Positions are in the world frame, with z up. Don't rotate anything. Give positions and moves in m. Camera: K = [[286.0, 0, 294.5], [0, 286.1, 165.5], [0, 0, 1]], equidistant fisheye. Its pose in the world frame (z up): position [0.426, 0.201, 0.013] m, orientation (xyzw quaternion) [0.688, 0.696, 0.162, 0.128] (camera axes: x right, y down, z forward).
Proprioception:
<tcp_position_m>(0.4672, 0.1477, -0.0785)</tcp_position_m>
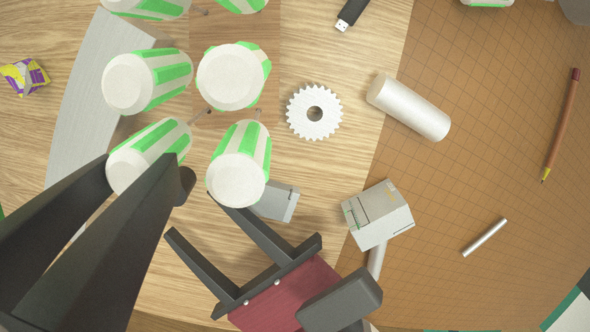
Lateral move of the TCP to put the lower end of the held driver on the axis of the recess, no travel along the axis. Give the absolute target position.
(0.4694, 0.1484, -0.0785)
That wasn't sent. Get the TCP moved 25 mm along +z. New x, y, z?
(0.4672, 0.1477, -0.0535)
